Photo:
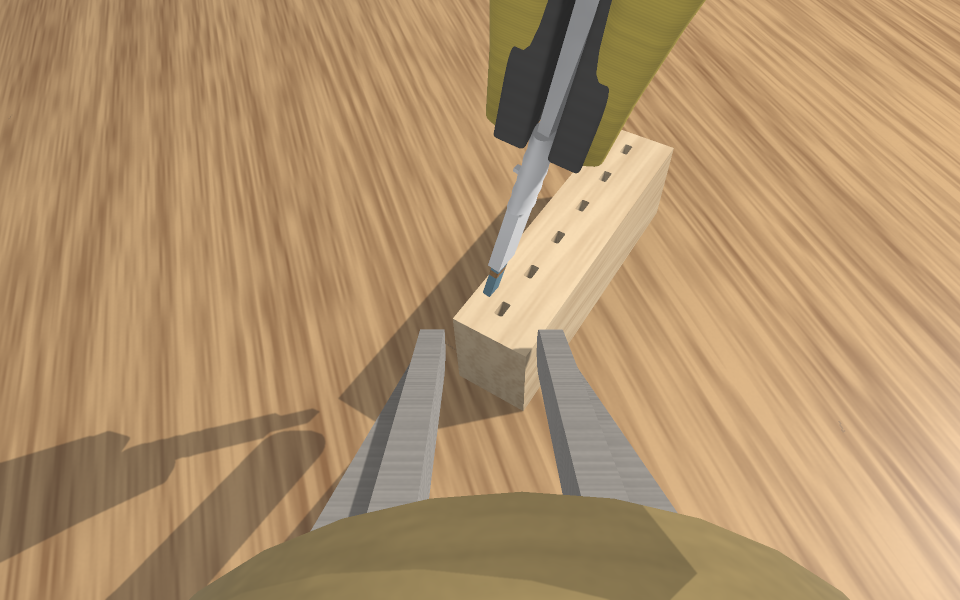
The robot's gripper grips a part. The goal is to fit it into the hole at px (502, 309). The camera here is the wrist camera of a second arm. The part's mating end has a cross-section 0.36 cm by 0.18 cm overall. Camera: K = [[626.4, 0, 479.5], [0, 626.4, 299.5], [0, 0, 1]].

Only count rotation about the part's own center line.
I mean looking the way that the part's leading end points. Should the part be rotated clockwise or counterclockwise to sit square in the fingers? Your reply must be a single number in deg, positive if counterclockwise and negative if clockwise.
10
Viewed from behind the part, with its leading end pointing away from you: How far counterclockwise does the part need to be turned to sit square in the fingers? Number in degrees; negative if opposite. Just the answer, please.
10
